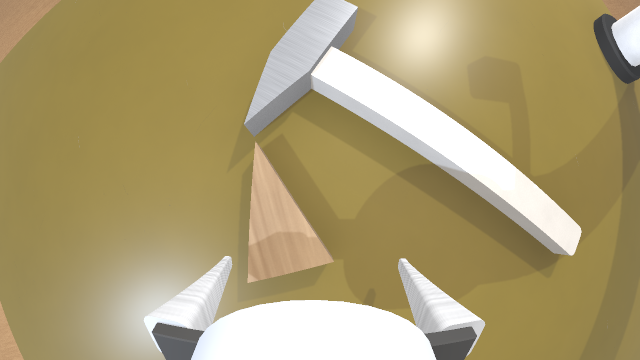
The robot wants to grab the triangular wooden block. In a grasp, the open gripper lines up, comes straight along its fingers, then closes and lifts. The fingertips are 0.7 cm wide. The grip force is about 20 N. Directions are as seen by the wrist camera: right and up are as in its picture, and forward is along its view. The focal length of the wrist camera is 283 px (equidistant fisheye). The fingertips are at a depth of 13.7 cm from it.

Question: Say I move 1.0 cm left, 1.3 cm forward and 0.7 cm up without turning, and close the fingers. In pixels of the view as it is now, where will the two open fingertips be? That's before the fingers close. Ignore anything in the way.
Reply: (220, 242) and (374, 245)

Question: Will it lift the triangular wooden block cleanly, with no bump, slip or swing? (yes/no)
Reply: yes

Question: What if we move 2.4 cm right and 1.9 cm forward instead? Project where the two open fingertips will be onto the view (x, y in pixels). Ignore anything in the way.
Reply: (282, 253) and (428, 252)

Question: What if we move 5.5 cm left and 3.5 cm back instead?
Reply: (105, 268) and (281, 291)
